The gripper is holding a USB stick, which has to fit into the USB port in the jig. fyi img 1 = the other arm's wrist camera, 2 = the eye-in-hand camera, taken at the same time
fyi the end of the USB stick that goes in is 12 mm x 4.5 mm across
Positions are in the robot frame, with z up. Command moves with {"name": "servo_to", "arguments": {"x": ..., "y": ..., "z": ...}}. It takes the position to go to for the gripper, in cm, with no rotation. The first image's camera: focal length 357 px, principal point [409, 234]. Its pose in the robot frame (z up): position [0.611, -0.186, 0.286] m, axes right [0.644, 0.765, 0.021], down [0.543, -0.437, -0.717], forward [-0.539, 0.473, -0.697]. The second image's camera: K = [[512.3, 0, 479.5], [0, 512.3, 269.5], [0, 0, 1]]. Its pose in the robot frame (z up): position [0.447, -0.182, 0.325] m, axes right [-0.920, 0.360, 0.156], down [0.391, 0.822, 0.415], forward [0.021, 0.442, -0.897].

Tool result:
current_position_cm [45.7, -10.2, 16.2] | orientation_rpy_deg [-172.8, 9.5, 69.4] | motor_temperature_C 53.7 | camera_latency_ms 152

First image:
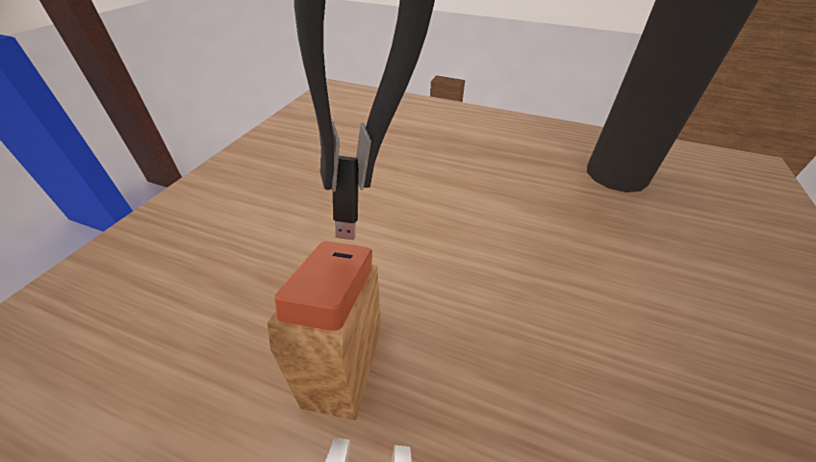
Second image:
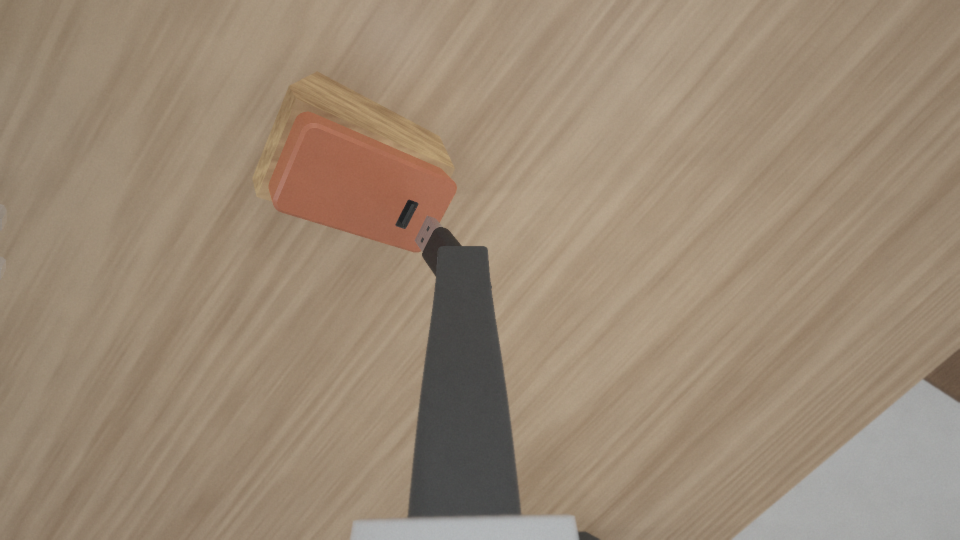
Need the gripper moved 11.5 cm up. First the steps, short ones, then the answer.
Now at [45.7, -10.2, 16.2]
Move by [0.0, 0.0, 11.5]
x: 45.7 + 0.0 = 45.7
y: -10.2 + 0.0 = -10.2
z: 16.2 + 11.5 = 27.7
Final answer: {"name": "servo_to", "arguments": {"x": 45.7, "y": -10.2, "z": 27.7}}
